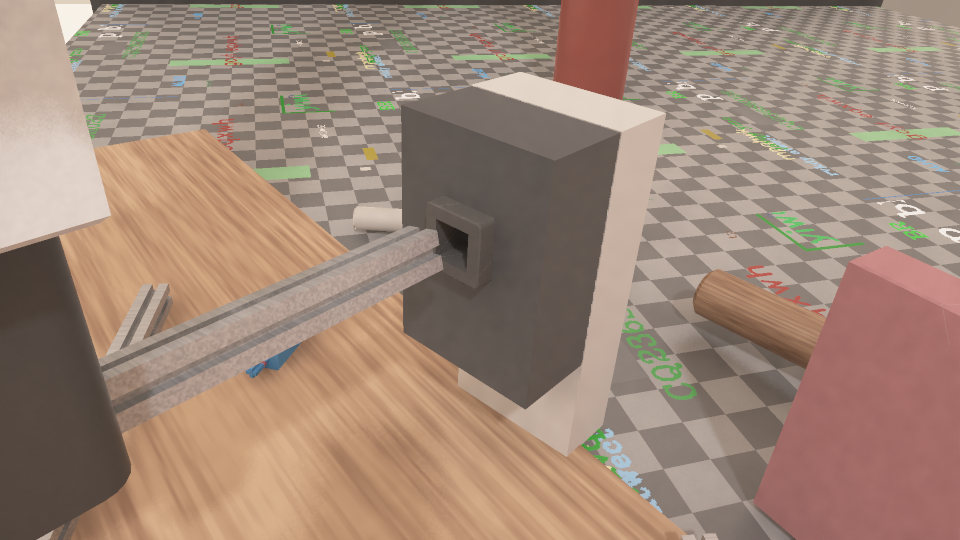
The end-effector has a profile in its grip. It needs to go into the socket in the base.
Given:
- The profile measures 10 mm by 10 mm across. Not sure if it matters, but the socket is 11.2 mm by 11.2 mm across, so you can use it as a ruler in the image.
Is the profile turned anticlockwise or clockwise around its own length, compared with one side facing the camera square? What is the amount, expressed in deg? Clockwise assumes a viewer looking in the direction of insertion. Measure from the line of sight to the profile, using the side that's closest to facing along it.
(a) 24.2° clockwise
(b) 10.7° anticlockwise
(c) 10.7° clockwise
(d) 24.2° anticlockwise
a

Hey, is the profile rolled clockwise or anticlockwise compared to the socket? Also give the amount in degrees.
14.5° anticlockwise

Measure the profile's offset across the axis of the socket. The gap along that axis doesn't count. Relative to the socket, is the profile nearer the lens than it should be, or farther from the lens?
Nearer

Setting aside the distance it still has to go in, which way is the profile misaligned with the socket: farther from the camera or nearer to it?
Nearer

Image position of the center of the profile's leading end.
(426, 247)

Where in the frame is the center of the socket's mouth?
(451, 245)

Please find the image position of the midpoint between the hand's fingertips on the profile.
(15, 459)

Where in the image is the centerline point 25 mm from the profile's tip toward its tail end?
(344, 285)

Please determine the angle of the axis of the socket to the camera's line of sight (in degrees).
50.4

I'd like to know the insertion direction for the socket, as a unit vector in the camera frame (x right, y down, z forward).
[0.66, -0.36, 0.66]

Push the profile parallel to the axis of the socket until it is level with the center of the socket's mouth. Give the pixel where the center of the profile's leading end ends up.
(450, 235)

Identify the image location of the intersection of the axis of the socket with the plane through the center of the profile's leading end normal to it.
(427, 257)

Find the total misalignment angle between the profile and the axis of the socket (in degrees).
0.0
